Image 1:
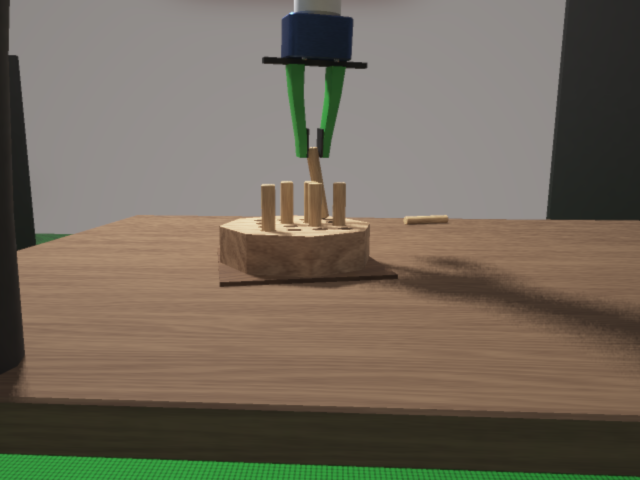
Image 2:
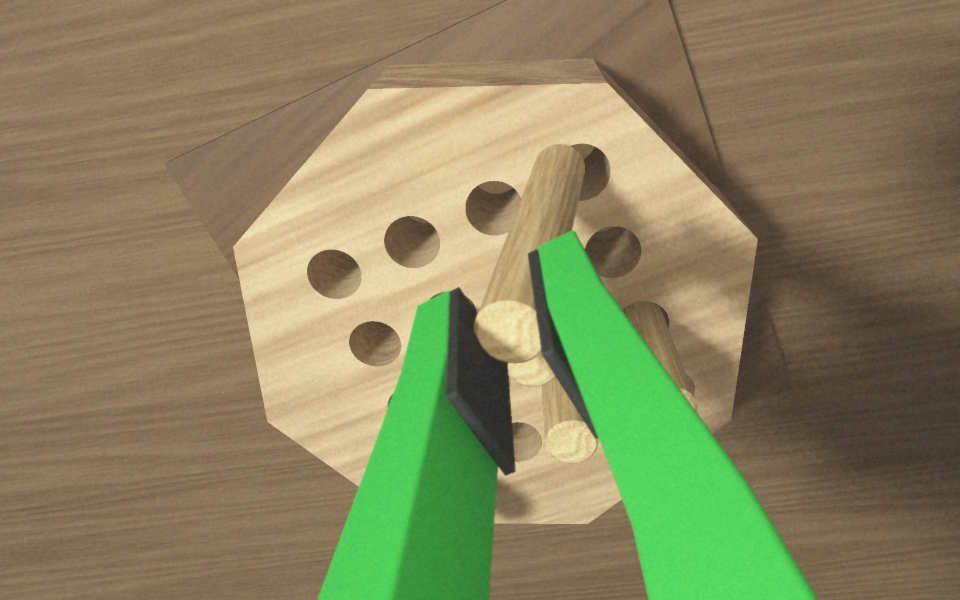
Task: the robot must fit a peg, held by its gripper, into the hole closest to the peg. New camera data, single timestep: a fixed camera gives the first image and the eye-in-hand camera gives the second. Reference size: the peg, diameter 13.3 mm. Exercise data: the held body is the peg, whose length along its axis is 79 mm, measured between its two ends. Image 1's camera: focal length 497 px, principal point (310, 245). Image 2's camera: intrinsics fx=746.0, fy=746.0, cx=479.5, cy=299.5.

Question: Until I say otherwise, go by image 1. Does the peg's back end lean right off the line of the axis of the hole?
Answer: No
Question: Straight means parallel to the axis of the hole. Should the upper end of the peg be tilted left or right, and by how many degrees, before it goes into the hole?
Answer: Right, 10 degrees
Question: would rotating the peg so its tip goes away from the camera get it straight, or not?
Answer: no
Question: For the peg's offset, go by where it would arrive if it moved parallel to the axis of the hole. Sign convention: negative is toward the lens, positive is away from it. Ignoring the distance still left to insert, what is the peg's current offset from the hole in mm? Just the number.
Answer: 2.9
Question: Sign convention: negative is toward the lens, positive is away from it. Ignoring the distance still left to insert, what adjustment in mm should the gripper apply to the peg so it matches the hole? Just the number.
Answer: -2.9
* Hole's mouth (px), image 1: (327, 219)
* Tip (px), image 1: (323, 217)
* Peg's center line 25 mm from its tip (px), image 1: (319, 195)
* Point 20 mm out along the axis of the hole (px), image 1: (328, 201)
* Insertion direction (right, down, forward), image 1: [-0.01, 0.98, 0.18]
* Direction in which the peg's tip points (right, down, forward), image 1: [0.17, 0.96, 0.22]
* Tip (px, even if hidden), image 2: (559, 167)
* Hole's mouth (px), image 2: (580, 172)
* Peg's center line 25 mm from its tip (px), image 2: (548, 207)
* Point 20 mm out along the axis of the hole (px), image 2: (587, 197)
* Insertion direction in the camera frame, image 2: [0.04, -0.45, 0.89]
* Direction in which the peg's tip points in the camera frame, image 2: [0.20, -0.52, 0.83]
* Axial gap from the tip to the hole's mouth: 1.2 mm
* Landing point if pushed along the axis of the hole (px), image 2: (559, 165)
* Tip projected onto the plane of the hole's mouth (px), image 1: (323, 218)
